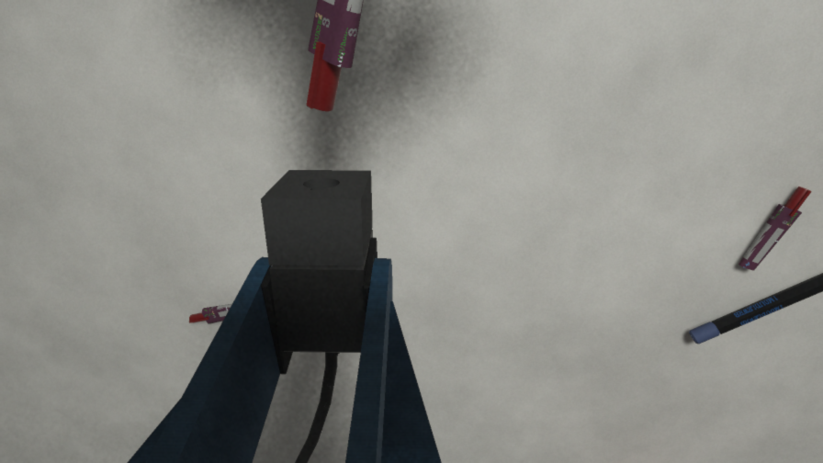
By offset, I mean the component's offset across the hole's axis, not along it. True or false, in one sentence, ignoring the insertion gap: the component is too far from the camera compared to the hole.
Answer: True, it is too far from the camera.
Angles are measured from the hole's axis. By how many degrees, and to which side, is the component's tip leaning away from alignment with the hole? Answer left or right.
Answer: 13.5 degrees, left
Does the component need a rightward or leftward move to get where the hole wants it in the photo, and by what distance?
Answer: Leftward, 0.9 mm
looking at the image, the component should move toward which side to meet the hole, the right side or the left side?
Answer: the left side
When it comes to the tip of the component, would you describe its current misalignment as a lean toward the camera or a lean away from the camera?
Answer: Away
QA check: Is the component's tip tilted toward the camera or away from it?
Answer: The tip is tilted 12.5° away from the camera.
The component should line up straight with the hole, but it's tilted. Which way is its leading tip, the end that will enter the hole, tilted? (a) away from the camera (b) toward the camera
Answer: a
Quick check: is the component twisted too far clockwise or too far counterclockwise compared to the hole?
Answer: clockwise
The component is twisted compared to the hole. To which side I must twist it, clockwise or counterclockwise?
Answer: Counterclockwise
